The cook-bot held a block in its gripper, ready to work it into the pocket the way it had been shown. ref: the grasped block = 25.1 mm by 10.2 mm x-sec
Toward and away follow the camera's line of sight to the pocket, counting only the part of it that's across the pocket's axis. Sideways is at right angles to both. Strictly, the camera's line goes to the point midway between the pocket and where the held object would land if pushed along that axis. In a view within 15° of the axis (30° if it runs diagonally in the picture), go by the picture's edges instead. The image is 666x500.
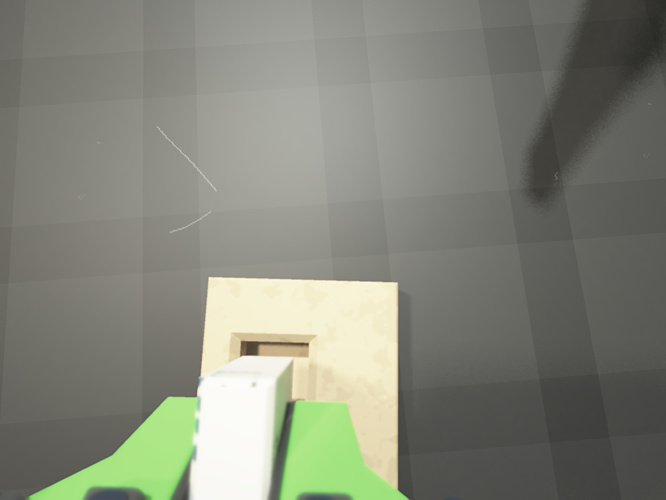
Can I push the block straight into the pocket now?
Yes. It's lined up and straight, so guide it straight in.
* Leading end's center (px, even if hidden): [265, 422]
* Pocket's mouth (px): [270, 414]
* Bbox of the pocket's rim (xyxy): [228, 341, 308, 492]
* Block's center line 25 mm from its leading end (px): [233, 475]
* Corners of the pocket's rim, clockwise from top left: [238, 341], [308, 343], [303, 492], [228, 489]
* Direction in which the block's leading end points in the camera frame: [-0.01, 0.16, 0.99]
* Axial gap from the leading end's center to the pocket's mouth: 9.2 mm
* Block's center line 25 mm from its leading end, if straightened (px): [233, 475]
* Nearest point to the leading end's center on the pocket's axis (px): [262, 426]
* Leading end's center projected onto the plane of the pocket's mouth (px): [272, 410]
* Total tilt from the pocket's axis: 0 degrees
